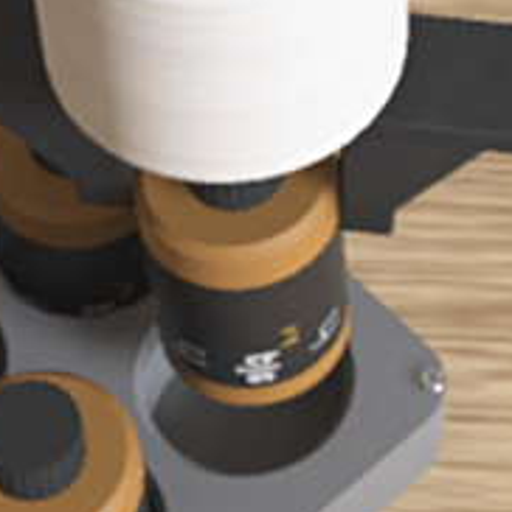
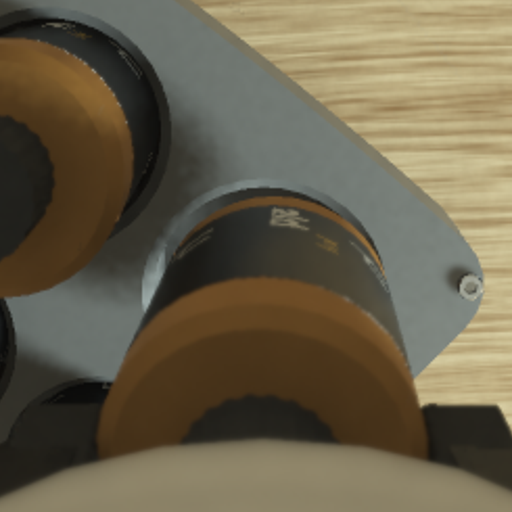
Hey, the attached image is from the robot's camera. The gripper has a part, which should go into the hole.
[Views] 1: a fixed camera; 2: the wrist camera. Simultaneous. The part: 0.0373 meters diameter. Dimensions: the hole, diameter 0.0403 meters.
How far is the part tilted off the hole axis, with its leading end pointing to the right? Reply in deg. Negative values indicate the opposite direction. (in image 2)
+2
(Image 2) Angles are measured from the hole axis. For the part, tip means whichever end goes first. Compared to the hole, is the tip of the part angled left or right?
Right.
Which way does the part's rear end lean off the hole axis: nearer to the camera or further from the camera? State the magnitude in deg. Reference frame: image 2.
2 degrees nearer
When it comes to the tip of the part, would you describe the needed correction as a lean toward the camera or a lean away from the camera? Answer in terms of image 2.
Toward
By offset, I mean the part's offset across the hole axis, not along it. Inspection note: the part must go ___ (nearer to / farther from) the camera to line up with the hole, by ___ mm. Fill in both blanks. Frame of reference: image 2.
Farther from, 4.1 mm
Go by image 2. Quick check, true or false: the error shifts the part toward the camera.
True
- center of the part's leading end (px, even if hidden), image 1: (255, 327)
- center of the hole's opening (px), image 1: (245, 376)
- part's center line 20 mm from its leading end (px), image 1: (248, 272)
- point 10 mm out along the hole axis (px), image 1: (243, 352)
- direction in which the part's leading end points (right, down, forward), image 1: [-0.02, 0.64, 0.77]
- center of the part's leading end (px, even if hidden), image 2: (275, 304)
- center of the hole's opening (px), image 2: (264, 298)
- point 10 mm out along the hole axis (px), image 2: (264, 319)
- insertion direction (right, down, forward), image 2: [0.00, -0.51, 0.86]
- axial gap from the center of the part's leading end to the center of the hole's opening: 13.3 mm
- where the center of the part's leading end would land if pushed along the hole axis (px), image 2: (274, 276)
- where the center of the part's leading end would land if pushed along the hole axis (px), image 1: (257, 359)
